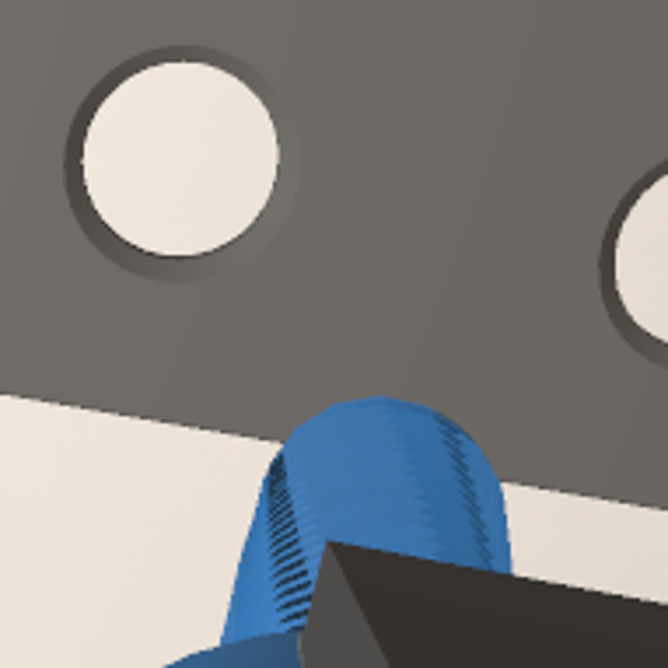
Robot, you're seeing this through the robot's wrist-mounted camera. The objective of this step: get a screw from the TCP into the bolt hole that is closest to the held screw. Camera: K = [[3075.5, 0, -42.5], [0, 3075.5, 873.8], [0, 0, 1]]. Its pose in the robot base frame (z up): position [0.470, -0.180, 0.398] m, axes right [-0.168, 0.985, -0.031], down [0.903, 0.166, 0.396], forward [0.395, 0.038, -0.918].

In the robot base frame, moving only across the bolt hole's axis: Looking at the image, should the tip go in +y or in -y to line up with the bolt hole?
-y
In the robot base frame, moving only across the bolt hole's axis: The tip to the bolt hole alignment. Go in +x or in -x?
-x
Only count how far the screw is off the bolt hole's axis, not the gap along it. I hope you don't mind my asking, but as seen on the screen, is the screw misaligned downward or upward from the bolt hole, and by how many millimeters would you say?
Downward, 12.0 mm
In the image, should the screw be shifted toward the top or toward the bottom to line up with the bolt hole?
Toward the top
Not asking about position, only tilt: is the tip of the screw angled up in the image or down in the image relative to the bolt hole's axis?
down
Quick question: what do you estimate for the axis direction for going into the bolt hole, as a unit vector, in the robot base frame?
[0.00, 0.00, -1.00]
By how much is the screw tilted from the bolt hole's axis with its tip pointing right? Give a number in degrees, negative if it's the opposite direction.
7
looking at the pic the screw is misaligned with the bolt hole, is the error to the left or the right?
to the right
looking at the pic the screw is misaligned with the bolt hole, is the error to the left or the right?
to the right
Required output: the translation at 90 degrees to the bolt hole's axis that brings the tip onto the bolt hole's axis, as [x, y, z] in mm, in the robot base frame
[-9.6, -14.9, 0.0]
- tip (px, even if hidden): [379, 517]
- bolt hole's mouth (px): [181, 165]
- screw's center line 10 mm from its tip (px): [377, 546]
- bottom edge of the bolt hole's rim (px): [178, 263]
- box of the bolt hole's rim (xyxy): [83, 65, 279, 263]
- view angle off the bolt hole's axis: 11°
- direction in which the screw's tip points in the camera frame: [0.14, -0.33, 0.93]
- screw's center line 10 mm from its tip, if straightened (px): [391, 555]
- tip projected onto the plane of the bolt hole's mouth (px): [302, 281]
